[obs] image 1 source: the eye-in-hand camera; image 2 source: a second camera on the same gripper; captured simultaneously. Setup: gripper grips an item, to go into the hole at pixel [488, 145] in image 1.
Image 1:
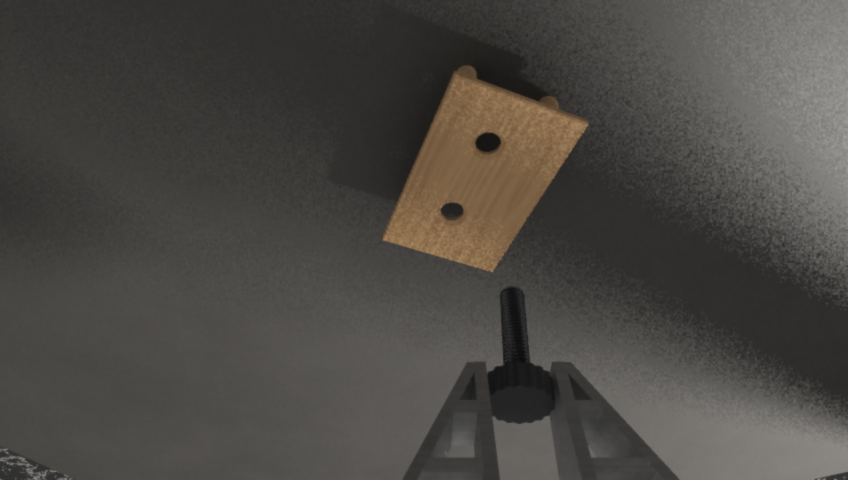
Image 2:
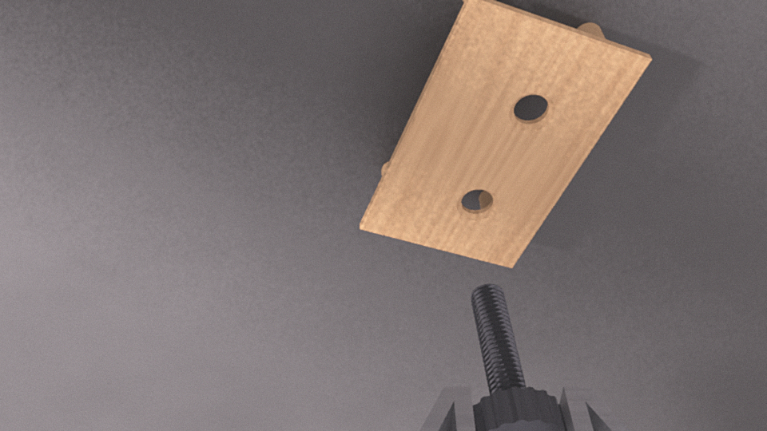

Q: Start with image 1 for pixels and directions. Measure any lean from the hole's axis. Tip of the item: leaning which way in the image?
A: Right
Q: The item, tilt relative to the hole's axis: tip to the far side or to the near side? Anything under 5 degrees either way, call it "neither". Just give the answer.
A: neither
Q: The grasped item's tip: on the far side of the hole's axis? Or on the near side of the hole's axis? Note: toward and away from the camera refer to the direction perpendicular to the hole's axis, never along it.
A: far side
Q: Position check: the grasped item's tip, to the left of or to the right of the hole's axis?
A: right
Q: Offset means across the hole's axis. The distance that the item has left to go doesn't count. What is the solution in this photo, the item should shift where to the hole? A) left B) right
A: A
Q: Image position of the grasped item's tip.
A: [511, 293]
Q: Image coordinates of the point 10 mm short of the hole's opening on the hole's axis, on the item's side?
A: [490, 170]
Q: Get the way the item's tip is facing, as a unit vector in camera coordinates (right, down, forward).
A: [0.06, -0.67, 0.74]
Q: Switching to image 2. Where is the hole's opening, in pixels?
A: [477, 204]
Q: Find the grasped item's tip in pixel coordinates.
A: [486, 294]
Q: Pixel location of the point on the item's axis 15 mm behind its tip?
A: [505, 377]
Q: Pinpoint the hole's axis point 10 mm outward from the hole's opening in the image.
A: [484, 240]
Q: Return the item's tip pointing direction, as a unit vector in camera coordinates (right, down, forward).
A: [-0.06, -0.65, 0.76]
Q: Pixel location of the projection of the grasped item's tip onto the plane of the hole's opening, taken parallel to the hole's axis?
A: [462, 150]
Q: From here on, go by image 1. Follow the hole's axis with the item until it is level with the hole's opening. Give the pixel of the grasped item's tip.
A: [499, 190]
